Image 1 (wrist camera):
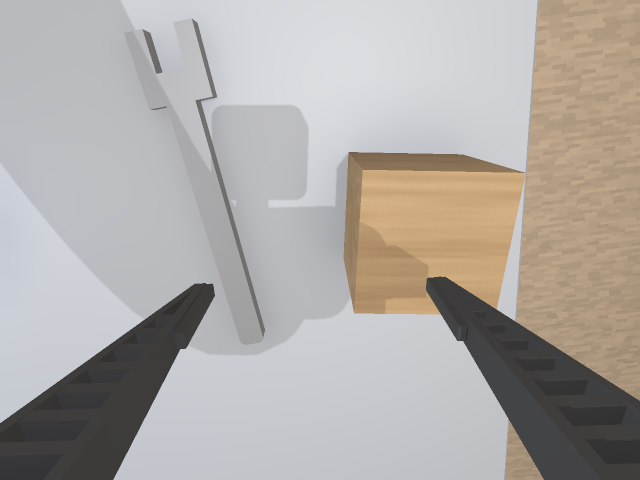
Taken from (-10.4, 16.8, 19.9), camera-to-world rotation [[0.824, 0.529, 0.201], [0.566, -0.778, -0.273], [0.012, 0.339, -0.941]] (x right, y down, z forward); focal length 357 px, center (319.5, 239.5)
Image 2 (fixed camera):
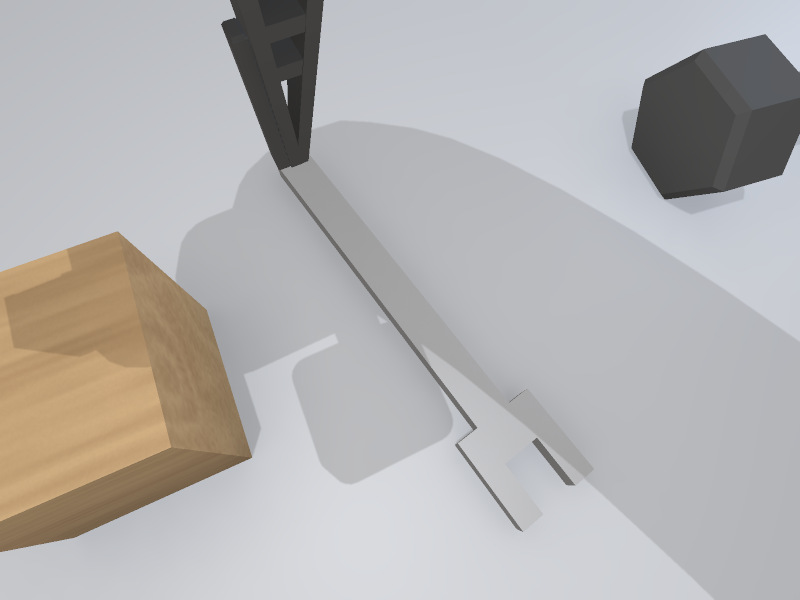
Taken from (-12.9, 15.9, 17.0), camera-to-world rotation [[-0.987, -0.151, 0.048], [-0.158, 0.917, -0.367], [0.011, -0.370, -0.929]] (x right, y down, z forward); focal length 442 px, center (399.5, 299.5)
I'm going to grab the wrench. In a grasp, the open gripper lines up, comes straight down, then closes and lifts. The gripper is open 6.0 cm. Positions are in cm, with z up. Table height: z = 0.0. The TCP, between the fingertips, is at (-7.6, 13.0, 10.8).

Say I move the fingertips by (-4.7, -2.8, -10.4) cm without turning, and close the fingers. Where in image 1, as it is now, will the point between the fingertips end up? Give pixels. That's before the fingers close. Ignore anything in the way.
(219, 195)

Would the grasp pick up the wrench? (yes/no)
yes

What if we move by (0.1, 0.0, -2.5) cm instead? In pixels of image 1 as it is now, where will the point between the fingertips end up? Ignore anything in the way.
(321, 254)

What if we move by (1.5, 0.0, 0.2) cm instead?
(364, 317)

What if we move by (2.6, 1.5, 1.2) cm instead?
(439, 315)

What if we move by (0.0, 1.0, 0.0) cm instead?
(341, 259)

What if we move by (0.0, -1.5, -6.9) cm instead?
(301, 242)

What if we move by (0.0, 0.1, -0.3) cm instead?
(322, 279)
